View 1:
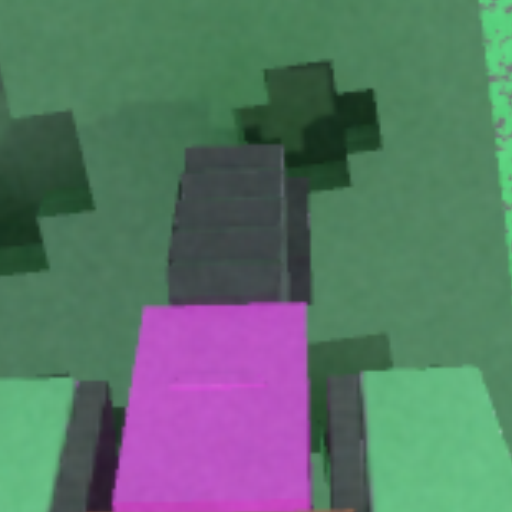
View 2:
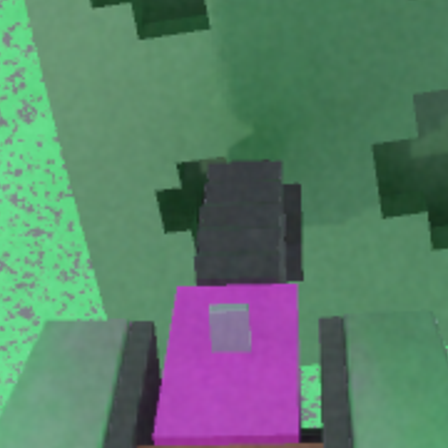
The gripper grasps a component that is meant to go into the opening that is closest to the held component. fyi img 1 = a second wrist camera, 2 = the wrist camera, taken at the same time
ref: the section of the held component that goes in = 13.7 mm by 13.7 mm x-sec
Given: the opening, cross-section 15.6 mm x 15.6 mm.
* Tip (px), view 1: (245,200)
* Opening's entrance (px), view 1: (308,129)
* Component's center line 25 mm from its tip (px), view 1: (237,322)
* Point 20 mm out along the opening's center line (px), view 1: (310,212)
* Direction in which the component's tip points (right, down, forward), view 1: [0.00, -0.34, 0.94]
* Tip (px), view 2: (253,201)
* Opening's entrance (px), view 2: (210,205)
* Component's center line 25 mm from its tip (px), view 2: (247,295)
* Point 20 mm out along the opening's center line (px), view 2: (201,274)
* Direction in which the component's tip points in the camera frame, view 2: [0.00, -0.34, 0.94]
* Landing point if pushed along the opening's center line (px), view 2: (254,176)
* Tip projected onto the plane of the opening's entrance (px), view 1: (246,169)
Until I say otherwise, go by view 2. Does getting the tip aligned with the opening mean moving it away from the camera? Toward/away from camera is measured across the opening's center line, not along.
Yes
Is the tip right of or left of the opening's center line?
Right
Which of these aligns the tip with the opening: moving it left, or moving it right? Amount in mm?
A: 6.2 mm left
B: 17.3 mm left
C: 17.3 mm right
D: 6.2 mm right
A
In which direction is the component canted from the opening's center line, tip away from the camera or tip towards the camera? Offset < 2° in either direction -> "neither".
neither
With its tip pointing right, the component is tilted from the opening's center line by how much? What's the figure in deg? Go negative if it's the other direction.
0
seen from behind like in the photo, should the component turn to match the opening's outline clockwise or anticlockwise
anticlockwise
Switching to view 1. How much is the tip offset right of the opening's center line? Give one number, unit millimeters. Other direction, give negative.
-6.7
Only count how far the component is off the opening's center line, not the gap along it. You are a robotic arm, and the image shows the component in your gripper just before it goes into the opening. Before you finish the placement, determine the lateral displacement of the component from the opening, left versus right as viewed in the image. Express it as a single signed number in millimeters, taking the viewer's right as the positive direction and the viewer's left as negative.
-6.7 mm
